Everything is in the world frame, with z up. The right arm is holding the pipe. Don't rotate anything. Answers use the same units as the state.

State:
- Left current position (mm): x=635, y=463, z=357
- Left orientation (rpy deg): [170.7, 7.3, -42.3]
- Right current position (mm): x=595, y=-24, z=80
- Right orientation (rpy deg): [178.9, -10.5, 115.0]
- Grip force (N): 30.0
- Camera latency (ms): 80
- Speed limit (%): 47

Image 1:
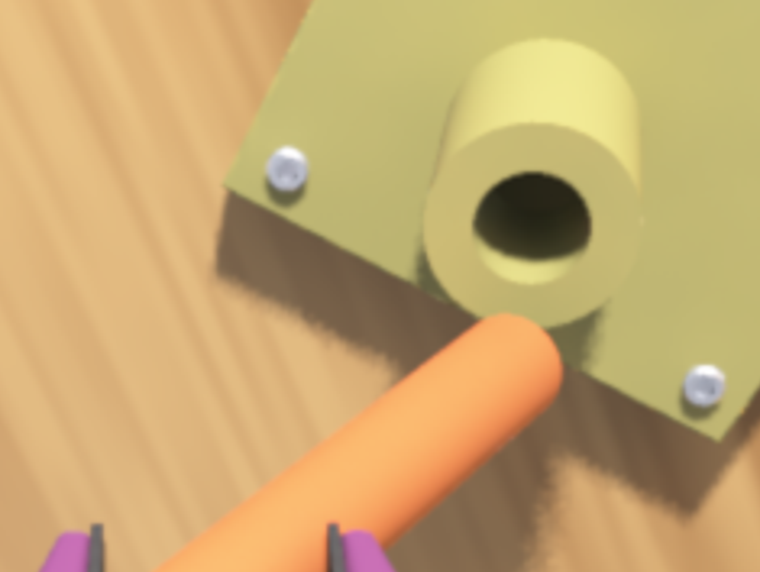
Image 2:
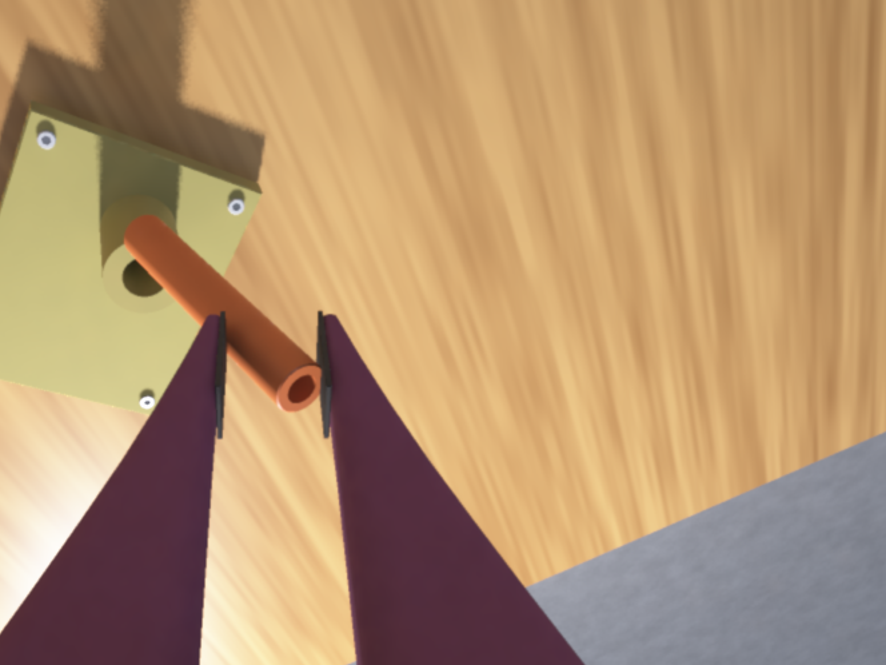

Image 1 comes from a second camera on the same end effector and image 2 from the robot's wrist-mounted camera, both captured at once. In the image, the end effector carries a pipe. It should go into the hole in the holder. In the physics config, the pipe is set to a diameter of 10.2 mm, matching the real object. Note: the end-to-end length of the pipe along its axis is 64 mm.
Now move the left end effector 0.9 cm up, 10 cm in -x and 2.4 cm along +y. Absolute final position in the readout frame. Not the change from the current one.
x=535, y=487, z=366
